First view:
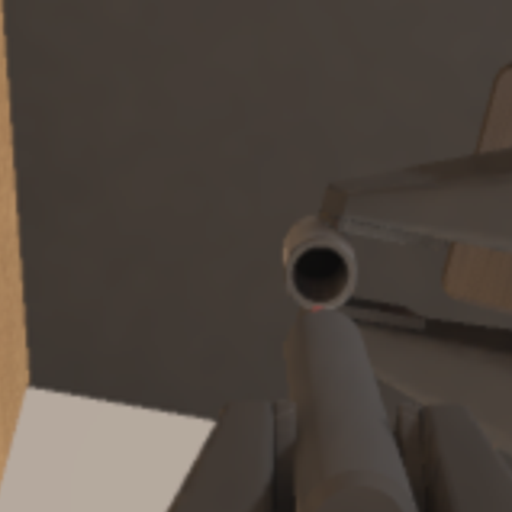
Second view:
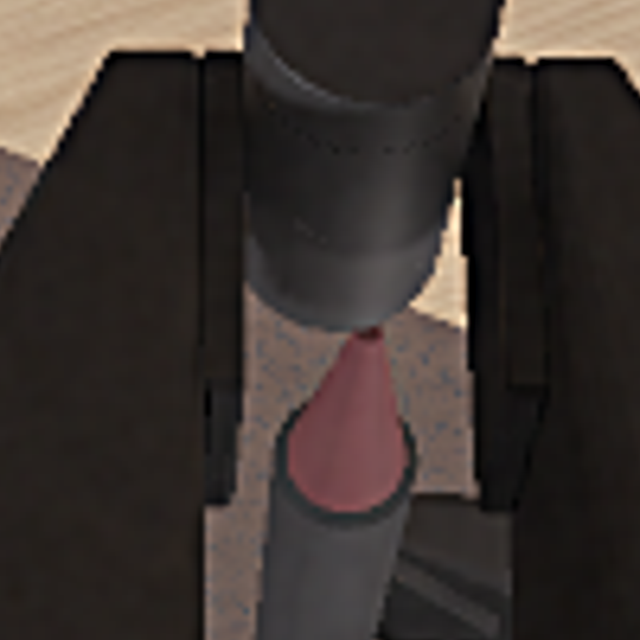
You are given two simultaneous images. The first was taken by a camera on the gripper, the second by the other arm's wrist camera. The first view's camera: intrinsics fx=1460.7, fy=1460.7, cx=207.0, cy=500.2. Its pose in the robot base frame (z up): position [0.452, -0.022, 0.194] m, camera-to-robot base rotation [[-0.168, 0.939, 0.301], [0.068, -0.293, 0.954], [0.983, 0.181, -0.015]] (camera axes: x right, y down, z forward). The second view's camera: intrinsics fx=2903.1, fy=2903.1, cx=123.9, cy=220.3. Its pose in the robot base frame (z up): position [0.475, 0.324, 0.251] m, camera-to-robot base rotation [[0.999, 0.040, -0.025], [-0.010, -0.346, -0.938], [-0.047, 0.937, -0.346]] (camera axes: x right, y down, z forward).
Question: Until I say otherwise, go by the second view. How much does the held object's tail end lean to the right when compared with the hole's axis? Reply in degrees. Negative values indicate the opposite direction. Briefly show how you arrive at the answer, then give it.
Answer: Tip at [368, 330]
50 mm back along its center line: [325, 571]
If it were straight, that would be at [319, 557]
The difference has a component of 7.8 px to the right
At about 14.11 px/mm, that's 7.8 / 14.11 = 0.6 mm
Its tail end leans asin(0.6 / 50) = 1° that way, so its tip points to the left
Final answer: +1
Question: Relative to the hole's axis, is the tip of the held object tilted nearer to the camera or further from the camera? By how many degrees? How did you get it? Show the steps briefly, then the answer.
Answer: Tip at [368, 330]
50 mm back along its center line: [325, 571]
If it were straight, that would be at [319, 557]
The difference has a component of 13.0 px nearer to the camera
At about 13.67 px/mm, that's 13.0 / 13.67 = 1.0 mm
Its tail end leans asin(1.0 / 50) = 1° that way, so its tip points further from the camera
Final answer: 1° further
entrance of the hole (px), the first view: [320, 274]
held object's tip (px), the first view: [316, 310]
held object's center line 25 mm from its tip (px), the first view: [324, 350]
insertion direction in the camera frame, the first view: [0.05, -0.30, 0.95]
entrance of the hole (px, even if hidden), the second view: [335, 235]
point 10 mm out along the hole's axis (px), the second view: [324, 301]
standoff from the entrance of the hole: 15.1 mm
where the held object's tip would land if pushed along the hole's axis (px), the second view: [389, 232]
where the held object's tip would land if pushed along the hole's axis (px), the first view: [315, 292]
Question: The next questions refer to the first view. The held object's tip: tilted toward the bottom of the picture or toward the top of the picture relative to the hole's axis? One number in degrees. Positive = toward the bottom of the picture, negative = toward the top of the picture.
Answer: -1
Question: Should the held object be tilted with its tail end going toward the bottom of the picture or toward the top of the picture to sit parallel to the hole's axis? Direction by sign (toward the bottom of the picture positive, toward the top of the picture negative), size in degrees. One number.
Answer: -1
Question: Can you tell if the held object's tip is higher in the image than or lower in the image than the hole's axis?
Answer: lower
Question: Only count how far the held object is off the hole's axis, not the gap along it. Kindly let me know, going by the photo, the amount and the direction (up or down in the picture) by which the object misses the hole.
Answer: Down, 2.6 mm
